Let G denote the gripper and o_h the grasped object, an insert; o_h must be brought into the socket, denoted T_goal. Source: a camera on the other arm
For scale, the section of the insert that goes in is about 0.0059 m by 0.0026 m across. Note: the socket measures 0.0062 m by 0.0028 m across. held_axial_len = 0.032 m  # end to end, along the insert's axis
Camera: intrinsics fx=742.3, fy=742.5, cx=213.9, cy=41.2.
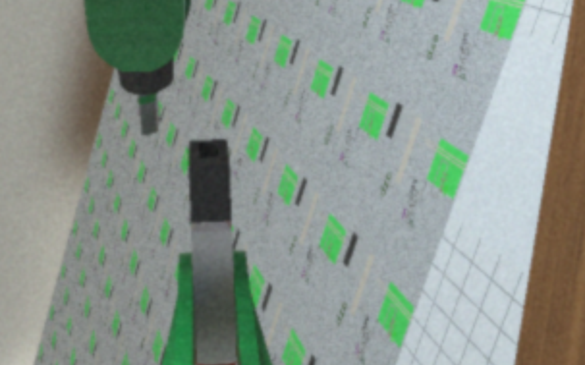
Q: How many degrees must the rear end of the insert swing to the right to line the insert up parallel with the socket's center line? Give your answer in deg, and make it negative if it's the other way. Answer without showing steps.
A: +1
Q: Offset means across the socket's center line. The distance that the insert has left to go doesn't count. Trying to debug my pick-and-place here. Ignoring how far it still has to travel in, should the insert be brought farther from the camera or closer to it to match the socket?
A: Closer
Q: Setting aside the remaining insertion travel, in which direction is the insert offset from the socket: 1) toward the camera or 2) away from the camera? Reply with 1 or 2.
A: 2
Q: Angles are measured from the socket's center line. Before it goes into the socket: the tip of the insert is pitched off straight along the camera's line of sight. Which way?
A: Away from the lens
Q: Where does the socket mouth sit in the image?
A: (208, 150)
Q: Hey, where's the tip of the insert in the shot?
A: (151, 126)
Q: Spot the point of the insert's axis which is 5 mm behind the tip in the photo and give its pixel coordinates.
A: (148, 98)
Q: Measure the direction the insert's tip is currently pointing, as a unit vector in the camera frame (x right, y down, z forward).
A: [0.04, 0.92, 0.39]
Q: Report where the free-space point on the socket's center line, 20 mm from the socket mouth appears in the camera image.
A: (203, 21)
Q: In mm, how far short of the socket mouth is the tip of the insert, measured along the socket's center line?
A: 2 mm
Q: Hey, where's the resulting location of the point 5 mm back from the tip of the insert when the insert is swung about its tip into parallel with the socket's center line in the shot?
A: (149, 96)
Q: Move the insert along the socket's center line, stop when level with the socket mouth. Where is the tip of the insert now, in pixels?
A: (151, 138)
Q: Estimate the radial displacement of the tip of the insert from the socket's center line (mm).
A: 11 mm
